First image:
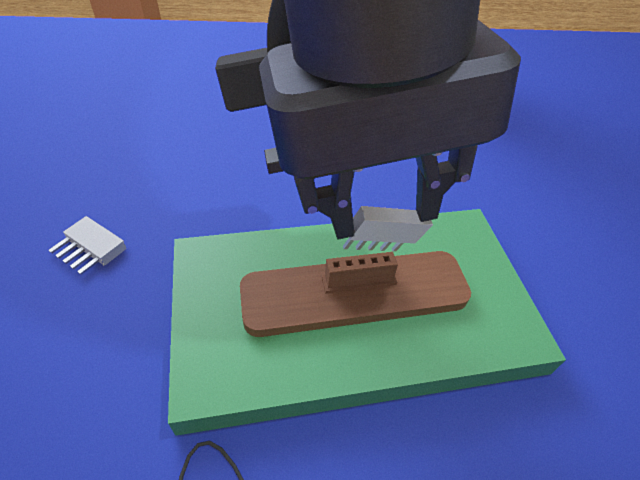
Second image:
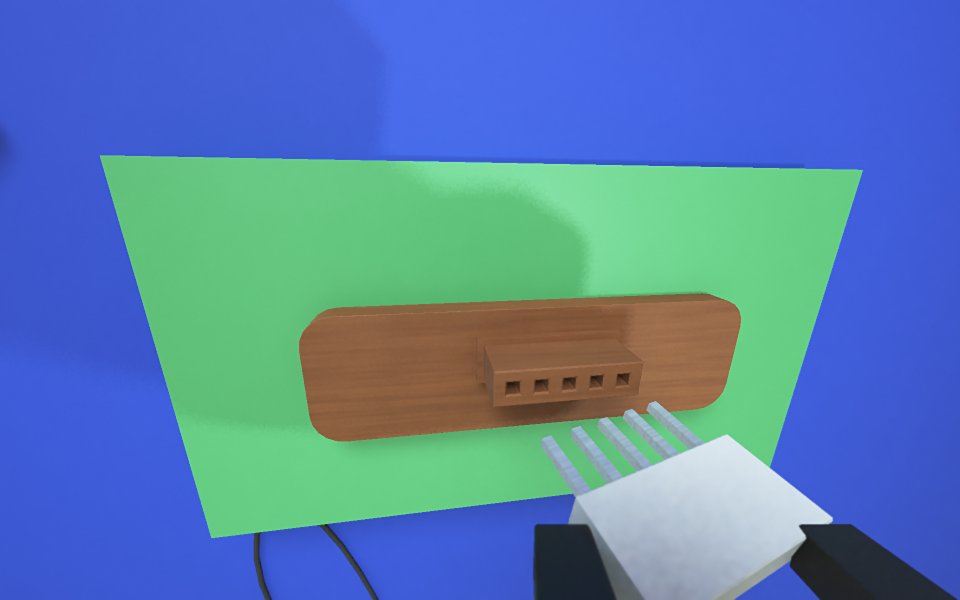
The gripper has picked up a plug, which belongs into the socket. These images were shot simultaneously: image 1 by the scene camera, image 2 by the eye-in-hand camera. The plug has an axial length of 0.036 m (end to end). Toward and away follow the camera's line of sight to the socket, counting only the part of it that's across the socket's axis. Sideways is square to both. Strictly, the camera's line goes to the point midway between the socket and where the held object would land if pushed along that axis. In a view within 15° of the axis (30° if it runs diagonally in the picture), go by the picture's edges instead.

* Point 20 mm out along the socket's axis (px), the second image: (604, 431)
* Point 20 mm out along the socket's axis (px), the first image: (366, 240)
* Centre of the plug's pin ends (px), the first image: (370, 248)
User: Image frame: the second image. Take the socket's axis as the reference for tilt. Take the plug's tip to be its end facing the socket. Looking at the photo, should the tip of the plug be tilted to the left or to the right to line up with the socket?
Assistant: To the right.
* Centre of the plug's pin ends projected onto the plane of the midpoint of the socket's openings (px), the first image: (366, 263)
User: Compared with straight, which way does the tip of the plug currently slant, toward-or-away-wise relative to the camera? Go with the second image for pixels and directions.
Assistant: Toward the camera
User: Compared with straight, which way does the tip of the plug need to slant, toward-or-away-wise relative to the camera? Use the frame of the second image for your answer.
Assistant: Away from the camera
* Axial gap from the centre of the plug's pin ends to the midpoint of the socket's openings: 1.43 cm
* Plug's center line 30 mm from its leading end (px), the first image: (393, 221)
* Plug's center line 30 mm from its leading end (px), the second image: (717, 547)
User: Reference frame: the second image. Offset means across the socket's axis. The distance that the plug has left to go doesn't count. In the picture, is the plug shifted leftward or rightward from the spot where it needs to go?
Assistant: It's shifted rightward.
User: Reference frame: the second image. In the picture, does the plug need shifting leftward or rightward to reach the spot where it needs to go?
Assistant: It needs shifting leftward.
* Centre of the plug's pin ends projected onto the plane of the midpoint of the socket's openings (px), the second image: (577, 390)
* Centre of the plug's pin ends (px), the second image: (602, 422)
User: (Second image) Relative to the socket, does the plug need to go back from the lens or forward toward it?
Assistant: Forward toward the lens, 3.1 mm.
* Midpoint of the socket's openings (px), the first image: (362, 261)
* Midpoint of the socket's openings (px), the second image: (570, 384)
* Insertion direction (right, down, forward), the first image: [-0.05, 0.65, 0.76]
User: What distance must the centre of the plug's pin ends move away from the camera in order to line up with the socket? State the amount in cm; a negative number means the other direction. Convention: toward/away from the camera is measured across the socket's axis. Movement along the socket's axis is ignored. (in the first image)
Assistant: +0.09
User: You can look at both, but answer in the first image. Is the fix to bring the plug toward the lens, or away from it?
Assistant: Away from the lens, 0.9 mm.
